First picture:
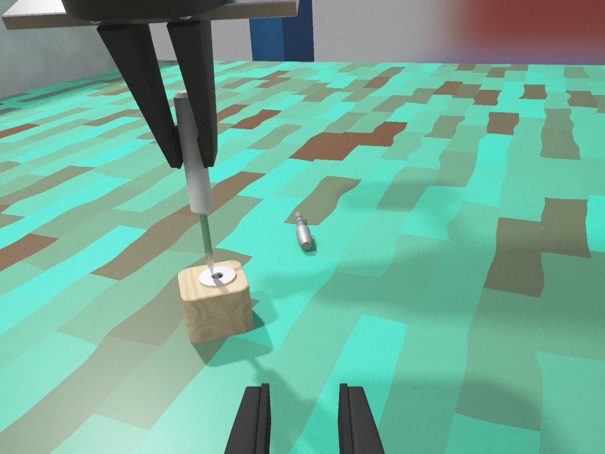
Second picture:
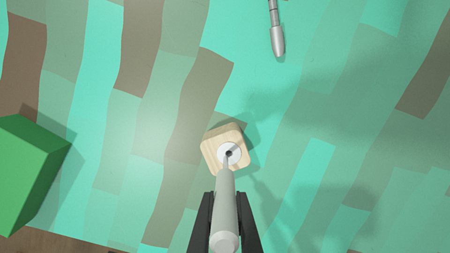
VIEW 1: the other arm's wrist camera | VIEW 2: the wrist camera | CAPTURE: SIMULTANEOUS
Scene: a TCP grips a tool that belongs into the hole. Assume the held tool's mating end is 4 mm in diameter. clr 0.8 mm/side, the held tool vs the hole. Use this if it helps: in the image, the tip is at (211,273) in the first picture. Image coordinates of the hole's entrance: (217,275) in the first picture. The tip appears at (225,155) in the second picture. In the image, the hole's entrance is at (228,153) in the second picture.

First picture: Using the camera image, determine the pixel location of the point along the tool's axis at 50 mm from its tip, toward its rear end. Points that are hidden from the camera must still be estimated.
(199,187)

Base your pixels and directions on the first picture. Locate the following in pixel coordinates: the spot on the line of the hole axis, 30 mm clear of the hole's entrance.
(210,226)

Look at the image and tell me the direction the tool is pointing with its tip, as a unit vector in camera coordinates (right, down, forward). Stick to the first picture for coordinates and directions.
[0.06, 0.91, 0.41]

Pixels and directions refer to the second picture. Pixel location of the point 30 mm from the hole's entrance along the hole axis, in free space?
(229,170)

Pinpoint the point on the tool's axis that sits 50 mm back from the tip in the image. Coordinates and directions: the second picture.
(225,185)

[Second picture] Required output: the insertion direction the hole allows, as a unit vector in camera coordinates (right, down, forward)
[0.00, -0.25, 0.97]

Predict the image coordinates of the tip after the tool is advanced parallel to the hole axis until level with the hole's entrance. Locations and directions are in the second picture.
(225,154)

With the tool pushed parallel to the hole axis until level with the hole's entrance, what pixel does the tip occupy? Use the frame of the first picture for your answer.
(212,276)

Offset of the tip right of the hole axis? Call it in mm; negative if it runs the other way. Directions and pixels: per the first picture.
-3

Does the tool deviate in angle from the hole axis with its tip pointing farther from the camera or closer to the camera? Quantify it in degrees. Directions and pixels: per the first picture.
Closer, 2°

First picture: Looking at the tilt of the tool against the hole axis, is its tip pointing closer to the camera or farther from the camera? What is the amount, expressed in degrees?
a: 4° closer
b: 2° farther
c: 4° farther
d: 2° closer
d
